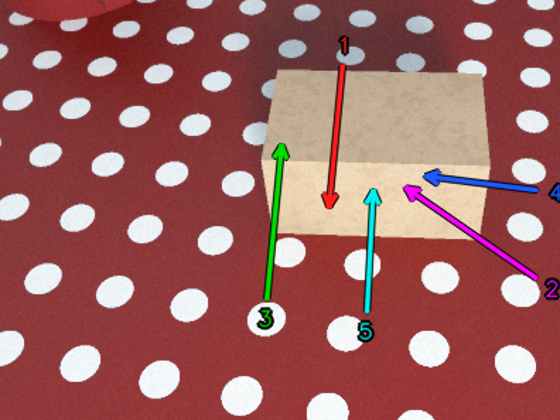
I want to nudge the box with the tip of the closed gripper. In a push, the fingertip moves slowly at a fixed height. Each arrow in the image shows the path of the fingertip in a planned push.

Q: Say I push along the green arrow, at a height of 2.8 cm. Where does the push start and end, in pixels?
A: From (267, 298) to (281, 145)

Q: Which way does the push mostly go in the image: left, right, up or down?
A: up

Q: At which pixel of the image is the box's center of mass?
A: (376, 153)

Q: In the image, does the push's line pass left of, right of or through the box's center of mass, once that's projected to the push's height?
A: Left of it

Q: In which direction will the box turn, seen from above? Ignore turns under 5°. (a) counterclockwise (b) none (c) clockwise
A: c
